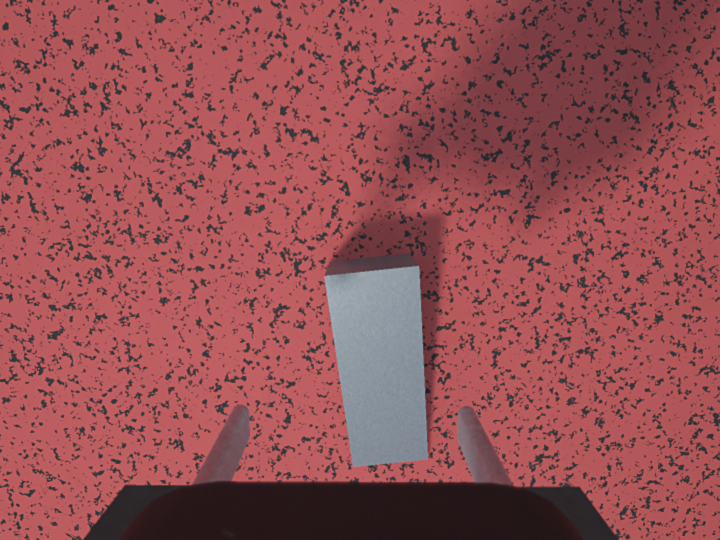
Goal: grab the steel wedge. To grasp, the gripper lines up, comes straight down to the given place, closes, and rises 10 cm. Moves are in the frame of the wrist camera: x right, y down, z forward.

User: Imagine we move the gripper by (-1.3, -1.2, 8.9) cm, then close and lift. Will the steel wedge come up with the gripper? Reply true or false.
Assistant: false
